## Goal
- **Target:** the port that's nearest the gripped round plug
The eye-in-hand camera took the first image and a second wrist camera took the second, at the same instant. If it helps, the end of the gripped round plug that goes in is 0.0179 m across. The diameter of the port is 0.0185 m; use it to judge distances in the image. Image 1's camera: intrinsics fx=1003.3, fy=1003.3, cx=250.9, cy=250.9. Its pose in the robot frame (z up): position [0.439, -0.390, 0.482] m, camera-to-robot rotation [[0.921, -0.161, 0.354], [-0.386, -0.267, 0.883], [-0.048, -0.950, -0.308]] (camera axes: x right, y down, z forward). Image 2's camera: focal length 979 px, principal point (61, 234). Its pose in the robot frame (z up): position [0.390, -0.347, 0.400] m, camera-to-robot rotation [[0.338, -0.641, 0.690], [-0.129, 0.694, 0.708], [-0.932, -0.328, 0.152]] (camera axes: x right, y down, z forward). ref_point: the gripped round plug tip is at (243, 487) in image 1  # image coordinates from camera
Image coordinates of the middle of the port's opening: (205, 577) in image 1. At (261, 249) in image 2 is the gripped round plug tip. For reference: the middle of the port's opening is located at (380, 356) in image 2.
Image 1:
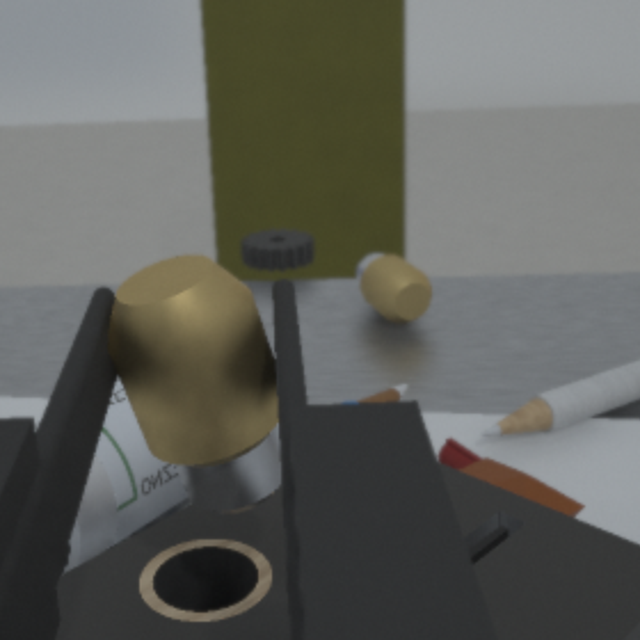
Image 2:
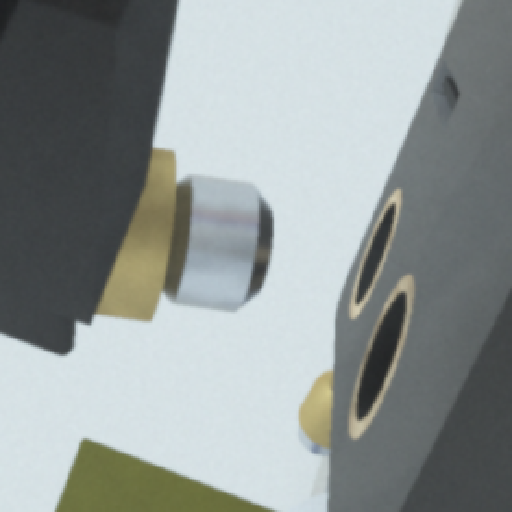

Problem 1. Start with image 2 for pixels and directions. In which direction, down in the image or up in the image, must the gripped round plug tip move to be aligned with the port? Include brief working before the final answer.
Tip at (261, 249), port at (380, 356)
Gap along the axis ≈ 19.5 mm
Pushed straight in, it lands at (401, 298)
Its miss has a component of 61.7 px up in the image
Scale that way ≈ 7.48 px/mm
Offset = 61.7 / 7.48 = 8.2 mm
Answer: Down
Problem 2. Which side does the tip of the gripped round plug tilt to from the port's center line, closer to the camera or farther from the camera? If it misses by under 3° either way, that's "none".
Farther
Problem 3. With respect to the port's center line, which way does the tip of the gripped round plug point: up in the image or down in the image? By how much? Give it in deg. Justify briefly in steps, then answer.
Tip at (261, 249)
10 mm back along its center line: (189, 240)
If it were straight, that would be at (191, 225)
The difference has a component of 14.6 px down in the image
At about 7.29 px/mm, that's 14.6 / 7.29 = 2.0 mm
Its tail end leans asin(2.0 / 10) = 12° that way, so its tip points up in the image
Answer: 12° up
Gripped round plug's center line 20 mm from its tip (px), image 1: (205, 386)
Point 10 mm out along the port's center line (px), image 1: (202, 528)
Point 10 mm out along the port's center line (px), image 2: (308, 330)
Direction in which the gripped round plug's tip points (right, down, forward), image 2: [0.99, 0.13, 0.02]
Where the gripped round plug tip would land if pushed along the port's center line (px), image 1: (249, 588)
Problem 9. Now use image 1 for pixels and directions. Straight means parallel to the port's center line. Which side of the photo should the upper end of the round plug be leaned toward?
The right.
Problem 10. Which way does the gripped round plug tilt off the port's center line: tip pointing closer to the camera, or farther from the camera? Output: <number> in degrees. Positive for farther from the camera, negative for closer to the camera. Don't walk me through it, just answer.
4
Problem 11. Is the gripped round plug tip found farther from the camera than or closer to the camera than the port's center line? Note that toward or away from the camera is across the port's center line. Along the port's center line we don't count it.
Closer
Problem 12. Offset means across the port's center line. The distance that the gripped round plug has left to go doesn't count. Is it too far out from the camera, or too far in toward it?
Too far in toward the camera, 3.8 mm.
